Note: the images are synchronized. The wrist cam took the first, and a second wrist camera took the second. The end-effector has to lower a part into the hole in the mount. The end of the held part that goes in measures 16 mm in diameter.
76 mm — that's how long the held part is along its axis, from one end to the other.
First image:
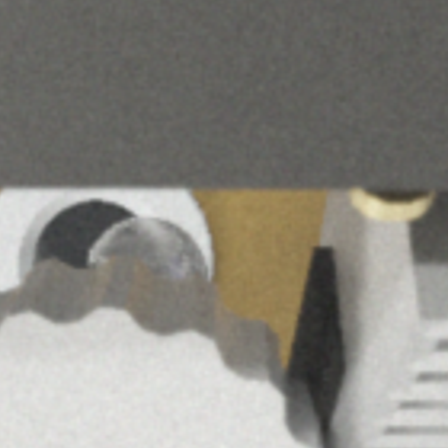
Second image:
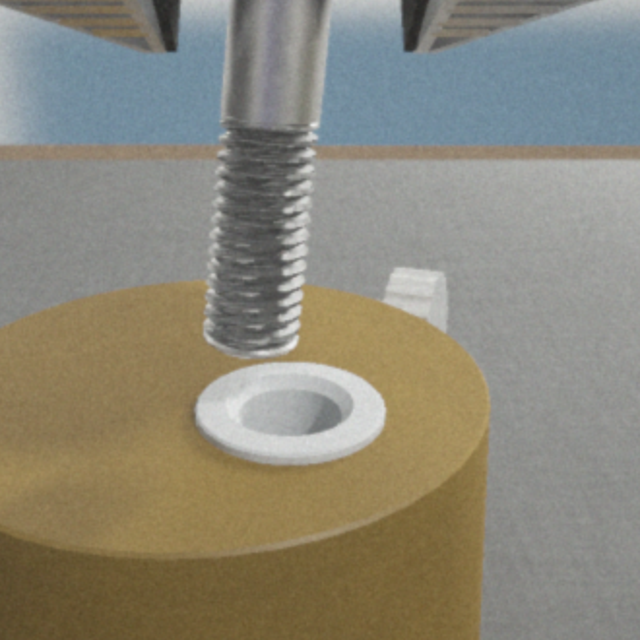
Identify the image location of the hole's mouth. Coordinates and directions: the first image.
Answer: (96, 269)
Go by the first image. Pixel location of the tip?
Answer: (147, 277)
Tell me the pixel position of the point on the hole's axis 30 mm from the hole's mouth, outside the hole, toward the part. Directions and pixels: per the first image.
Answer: (96, 339)
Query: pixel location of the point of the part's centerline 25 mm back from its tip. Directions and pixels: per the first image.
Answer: (133, 341)
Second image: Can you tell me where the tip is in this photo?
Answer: (250, 339)
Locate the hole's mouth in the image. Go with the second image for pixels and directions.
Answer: (289, 402)
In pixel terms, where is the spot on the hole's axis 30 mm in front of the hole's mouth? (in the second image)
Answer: (289, 230)
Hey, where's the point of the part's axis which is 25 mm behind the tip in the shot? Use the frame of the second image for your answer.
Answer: (263, 190)
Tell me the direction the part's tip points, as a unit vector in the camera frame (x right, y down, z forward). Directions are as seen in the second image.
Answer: [-0.09, 0.98, 0.16]
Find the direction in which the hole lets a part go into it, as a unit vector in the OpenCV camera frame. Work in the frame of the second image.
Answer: [0.00, 0.99, 0.17]
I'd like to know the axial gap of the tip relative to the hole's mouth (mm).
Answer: 12.2
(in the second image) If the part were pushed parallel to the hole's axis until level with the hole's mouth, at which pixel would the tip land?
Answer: (250, 409)
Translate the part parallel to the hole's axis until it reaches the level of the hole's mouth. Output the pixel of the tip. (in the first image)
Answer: (144, 252)
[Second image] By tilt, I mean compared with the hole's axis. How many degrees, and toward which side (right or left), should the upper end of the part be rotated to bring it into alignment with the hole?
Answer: 5° to the left
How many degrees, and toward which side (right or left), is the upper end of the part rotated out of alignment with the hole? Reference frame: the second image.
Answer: 5° to the right
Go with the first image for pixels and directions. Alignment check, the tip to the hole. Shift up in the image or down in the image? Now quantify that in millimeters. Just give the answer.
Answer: 2.2 mm down
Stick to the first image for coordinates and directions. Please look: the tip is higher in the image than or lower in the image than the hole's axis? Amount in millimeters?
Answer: 2.2 mm higher
